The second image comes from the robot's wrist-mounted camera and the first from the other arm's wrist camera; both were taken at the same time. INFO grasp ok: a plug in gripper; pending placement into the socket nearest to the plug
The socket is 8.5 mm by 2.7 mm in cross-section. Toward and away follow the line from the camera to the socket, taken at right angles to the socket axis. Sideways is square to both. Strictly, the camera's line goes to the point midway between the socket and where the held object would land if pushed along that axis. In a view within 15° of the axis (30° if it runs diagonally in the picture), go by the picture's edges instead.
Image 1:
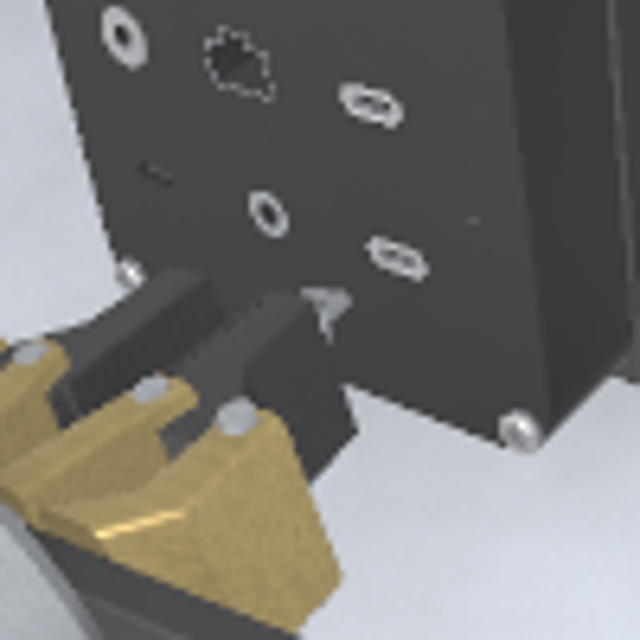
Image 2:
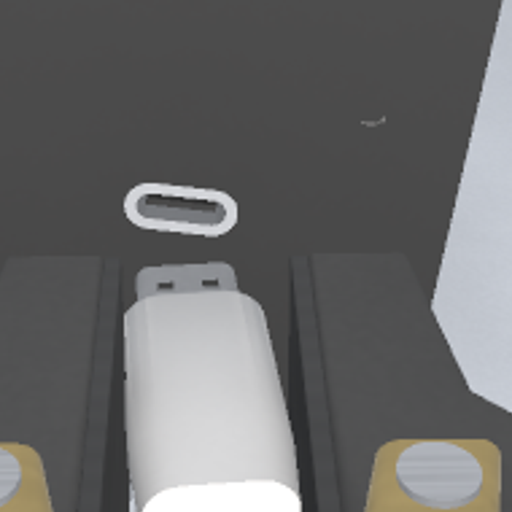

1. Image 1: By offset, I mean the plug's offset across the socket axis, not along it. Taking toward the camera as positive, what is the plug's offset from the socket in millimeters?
1.8 mm
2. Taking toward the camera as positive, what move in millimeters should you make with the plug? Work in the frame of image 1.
-1.8 mm
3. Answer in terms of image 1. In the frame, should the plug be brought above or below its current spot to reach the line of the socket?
Below
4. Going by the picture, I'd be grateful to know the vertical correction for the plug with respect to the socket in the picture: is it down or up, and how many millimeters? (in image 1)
Down, 1.8 mm
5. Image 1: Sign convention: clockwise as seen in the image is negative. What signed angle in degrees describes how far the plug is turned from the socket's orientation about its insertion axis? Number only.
8
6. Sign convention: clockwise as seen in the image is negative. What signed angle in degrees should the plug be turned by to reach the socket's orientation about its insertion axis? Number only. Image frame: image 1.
-8
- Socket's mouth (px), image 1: (396, 257)
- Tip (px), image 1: (328, 296)
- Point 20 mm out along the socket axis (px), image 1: (306, 331)
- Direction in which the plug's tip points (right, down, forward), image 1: [0.45, -0.51, 0.73]
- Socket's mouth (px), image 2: (181, 209)
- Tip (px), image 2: (185, 276)
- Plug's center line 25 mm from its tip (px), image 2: (214, 477)
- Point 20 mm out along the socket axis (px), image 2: (179, 340)
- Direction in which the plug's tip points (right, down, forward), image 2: [-0.09, -0.33, 0.94]
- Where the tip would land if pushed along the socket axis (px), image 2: (186, 185)
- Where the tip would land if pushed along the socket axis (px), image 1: (394, 243)
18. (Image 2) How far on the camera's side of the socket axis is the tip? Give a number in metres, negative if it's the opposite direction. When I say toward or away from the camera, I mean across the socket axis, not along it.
+0.0026
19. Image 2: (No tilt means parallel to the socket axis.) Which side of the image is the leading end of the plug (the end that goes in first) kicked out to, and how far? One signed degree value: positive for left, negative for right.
5°
